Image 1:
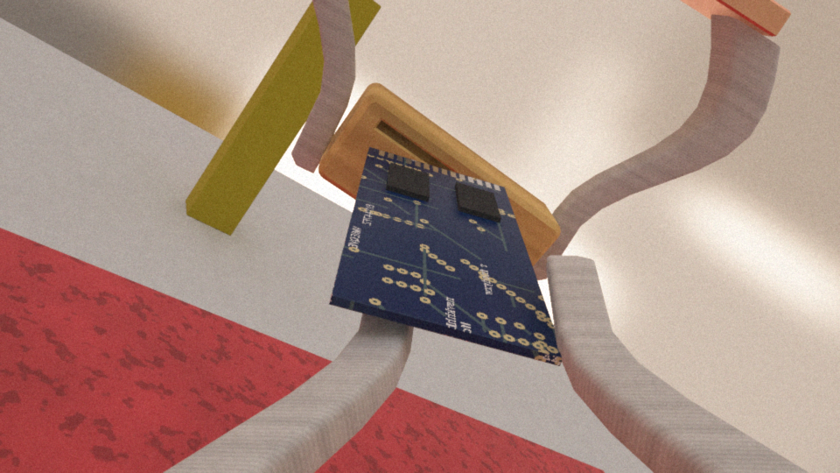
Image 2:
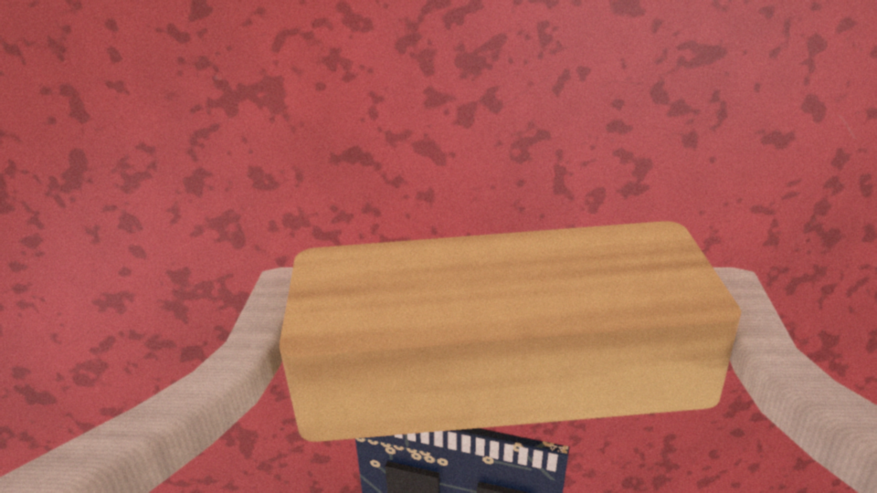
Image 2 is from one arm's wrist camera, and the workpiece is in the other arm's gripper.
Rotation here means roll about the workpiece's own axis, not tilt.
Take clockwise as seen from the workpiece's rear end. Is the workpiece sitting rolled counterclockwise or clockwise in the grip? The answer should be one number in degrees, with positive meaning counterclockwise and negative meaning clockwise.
-19.8
